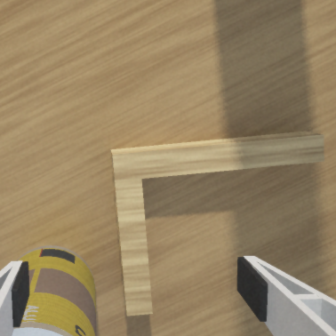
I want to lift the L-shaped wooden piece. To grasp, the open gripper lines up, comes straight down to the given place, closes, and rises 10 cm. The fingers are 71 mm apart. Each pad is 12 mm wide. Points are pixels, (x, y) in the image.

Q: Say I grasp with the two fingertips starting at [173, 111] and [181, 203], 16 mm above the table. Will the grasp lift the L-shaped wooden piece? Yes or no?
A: Yes
